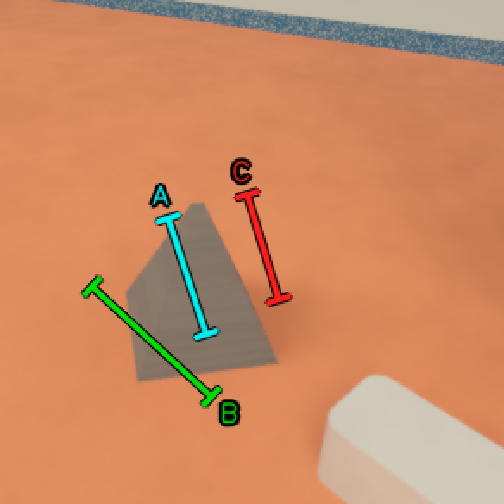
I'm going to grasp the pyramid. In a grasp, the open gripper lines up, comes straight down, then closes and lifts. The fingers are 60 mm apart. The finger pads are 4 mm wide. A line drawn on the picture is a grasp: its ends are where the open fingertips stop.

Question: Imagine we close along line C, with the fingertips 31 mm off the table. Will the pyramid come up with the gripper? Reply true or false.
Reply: false
